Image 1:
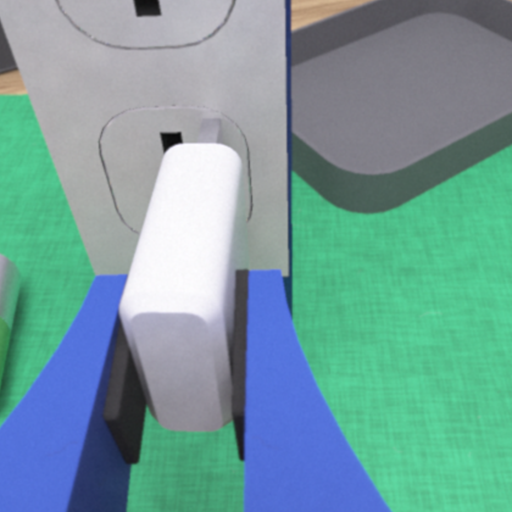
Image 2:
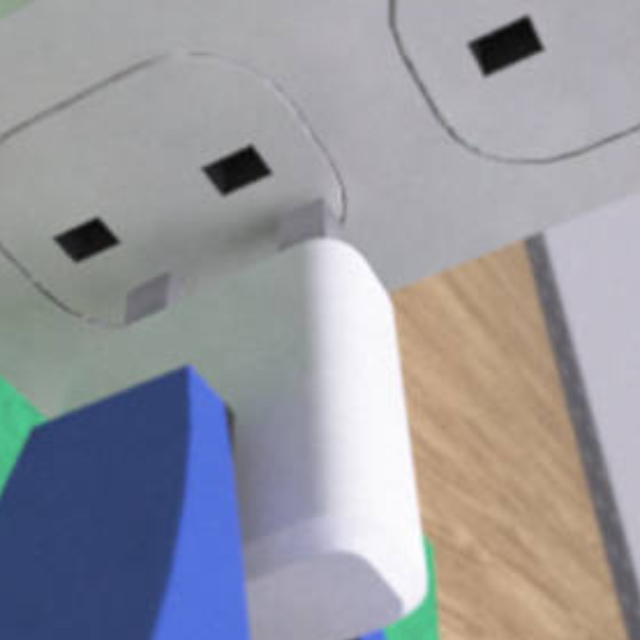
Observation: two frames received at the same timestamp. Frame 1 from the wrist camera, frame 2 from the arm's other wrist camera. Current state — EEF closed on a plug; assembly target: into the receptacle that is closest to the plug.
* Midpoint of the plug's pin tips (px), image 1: (217,170)
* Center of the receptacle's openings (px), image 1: (179,181)
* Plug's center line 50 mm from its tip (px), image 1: (187,338)
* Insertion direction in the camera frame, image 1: [-0.02, -0.74, 0.68]
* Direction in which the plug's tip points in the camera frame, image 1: [0.04, -0.69, 0.73]
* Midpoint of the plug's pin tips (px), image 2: (231,254)
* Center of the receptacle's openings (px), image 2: (159,206)
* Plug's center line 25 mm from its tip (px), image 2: (226,388)
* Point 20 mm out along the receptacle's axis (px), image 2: (142,320)
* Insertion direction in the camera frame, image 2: [-0.02, -0.74, 0.68]
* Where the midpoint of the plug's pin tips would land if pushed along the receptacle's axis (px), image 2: (232,247)
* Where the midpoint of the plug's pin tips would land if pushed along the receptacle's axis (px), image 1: (217,166)
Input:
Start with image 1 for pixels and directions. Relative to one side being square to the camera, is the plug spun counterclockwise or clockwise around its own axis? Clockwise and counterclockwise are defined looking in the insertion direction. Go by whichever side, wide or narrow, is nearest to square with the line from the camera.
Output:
Counterclockwise
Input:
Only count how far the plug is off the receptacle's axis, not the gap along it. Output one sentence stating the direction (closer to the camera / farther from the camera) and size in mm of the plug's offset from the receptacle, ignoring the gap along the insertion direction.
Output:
The plug is 6 mm closer to the camera.
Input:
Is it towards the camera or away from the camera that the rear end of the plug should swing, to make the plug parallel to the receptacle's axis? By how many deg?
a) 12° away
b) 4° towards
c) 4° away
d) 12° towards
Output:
c
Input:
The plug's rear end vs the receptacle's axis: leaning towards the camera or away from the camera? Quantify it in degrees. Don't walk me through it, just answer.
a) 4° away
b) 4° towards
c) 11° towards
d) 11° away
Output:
b
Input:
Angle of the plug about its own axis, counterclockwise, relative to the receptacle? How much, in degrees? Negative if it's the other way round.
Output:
0
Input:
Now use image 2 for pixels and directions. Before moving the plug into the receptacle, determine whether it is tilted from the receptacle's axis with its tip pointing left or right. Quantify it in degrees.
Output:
Left, 1°
